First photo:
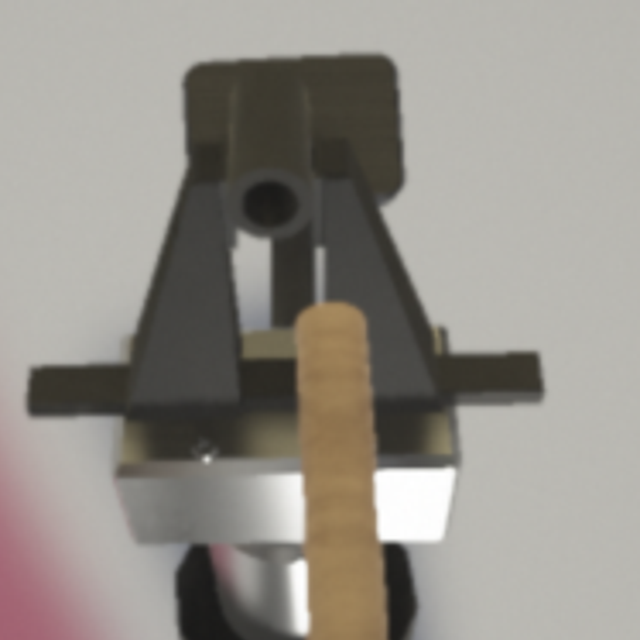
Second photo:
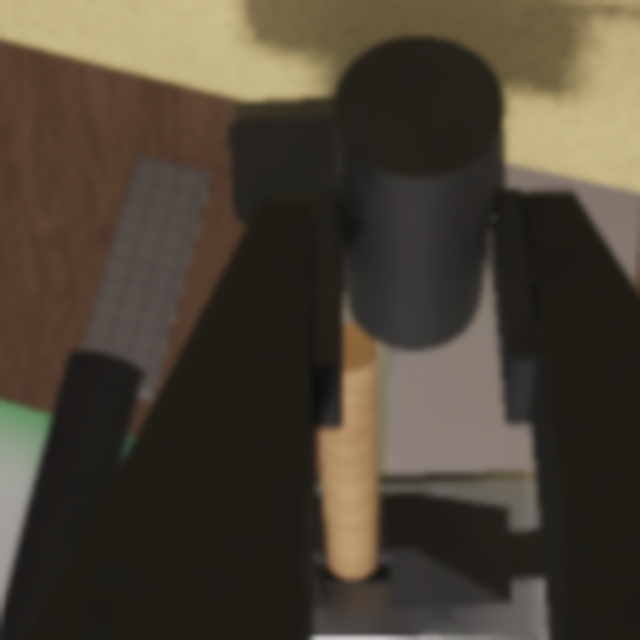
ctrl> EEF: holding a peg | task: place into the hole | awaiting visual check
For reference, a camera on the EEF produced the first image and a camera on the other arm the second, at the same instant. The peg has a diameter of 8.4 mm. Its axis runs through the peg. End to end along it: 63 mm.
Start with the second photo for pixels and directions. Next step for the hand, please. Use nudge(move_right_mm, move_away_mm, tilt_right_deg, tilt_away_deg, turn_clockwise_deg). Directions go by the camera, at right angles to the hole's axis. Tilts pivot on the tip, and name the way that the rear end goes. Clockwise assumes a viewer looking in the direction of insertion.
nudge(8.0, -13.3, 1, 12, 0)
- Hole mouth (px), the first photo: (269, 204)
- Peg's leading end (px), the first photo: (330, 321)
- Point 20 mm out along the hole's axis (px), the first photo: (269, 284)
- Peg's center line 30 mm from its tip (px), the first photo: (342, 544)
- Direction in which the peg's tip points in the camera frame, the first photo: [0.00, -0.85, 0.53]
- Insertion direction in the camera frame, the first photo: [0.02, -0.72, 0.69]
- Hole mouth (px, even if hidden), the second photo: (413, 289)
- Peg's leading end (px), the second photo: (345, 346)
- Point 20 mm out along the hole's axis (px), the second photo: (411, 366)
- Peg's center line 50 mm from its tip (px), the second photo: (351, 522)
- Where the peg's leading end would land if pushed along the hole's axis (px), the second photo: (333, 178)
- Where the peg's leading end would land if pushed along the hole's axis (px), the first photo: (319, 131)
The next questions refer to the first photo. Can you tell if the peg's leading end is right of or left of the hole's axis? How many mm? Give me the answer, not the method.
Right, 8 mm
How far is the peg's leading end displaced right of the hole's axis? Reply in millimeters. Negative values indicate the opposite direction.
8
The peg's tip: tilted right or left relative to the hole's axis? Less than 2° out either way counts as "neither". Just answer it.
neither
